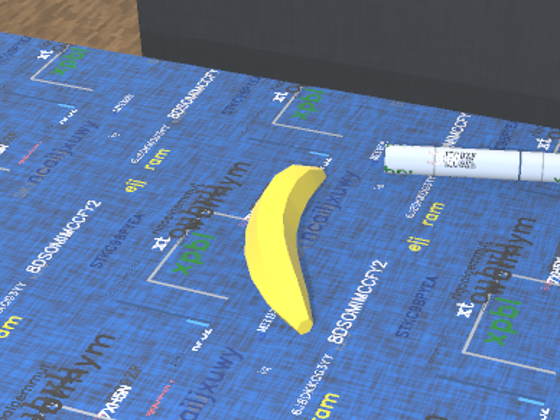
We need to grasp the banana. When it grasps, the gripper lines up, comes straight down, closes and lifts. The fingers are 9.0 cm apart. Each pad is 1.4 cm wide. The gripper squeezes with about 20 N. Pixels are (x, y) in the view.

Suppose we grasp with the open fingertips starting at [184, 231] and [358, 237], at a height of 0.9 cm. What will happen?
It's held firmly, and lifts cleanly.
